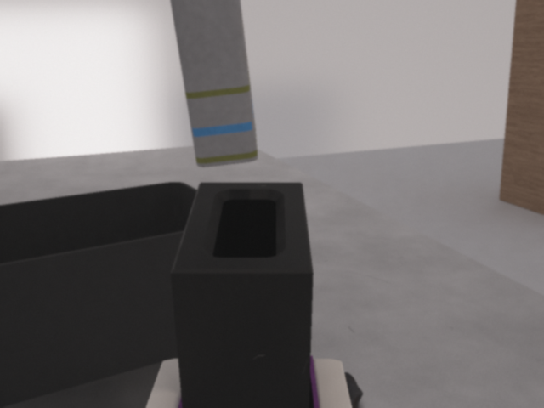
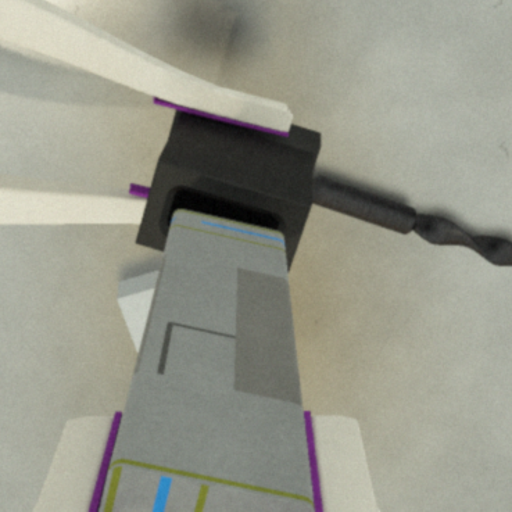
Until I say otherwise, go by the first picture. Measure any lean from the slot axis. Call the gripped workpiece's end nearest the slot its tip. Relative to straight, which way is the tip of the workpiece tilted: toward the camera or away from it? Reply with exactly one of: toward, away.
toward

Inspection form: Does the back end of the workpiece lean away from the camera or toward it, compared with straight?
The back end leans 3° away from the camera.

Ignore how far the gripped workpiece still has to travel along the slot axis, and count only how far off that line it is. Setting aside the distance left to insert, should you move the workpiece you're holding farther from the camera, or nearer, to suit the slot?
Nearer

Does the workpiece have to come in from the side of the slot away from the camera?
Yes

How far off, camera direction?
1.4 mm too far from the camera.

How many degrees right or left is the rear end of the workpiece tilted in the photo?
6° left.

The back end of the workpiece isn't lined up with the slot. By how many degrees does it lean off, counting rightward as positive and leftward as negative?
-6°

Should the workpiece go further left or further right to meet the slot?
right
